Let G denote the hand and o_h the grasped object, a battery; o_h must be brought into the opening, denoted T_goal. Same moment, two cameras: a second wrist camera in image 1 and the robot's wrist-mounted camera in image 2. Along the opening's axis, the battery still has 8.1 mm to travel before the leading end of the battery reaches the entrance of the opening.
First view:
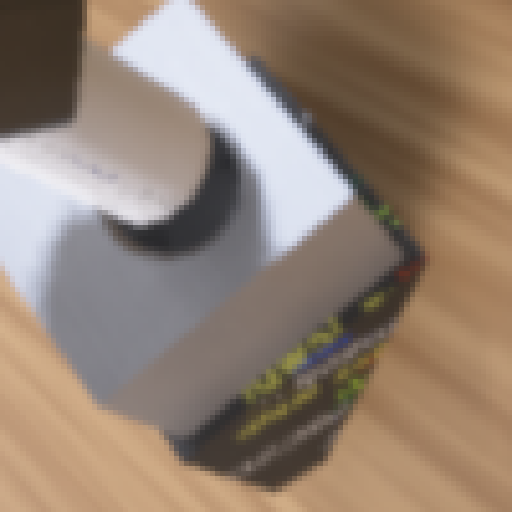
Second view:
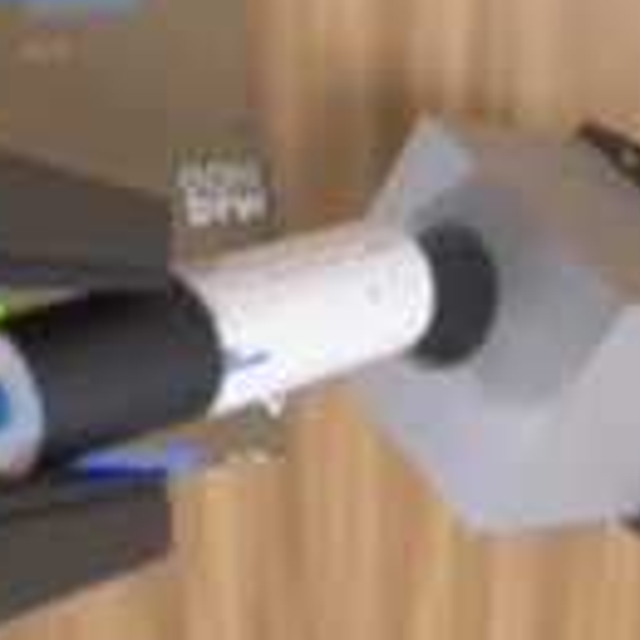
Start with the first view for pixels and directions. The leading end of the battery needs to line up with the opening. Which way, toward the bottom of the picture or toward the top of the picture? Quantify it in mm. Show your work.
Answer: Tip at (152,156), opening at (168,180)
Gap along the axis ≈ 8.1 mm
Pushed straight in, it lands at (176,176)
Its miss has a component of 3.6 px toward the top of the picture
Scale that way ≈ 8.86 px/mm
Offset = 3.6 / 8.86 = 0.4 mm
Answer: down, 0.4 mm
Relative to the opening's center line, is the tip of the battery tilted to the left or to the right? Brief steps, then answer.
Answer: Tip at (152,156)
10 mm back along its center line: (98,128)
If it were straight, that would be at (120,129)
The difference has a component of 22.6 px to the left
At about 9.48 px/mm, that's 22.6 / 9.48 = 2.4 mm
Its rear end leans asin(2.4 / 10) = 14° that way, so its tip points to the right
Answer: right
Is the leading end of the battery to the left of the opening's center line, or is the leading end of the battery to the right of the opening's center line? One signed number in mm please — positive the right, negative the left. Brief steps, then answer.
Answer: Tip at (152,156), opening at (168,180)
Gap along the axis ≈ 8.1 mm
Pushed straight in, it lands at (176,176)
Its miss has a component of 7.5 px to the right
Scale that way ≈ 8.75 px/mm
Offset = 7.5 / 8.75 = 0.9 mm
Answer: 0.9
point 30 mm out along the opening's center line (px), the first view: (68,98)
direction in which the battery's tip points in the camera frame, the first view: [0.57, 0.36, 0.74]
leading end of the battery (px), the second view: (382,284)
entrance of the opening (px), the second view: (437,293)
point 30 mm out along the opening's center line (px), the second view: (231,281)
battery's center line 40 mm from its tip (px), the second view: (87,374)
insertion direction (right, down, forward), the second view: [0.74, 0.02, 0.67]
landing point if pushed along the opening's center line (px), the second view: (432,287)
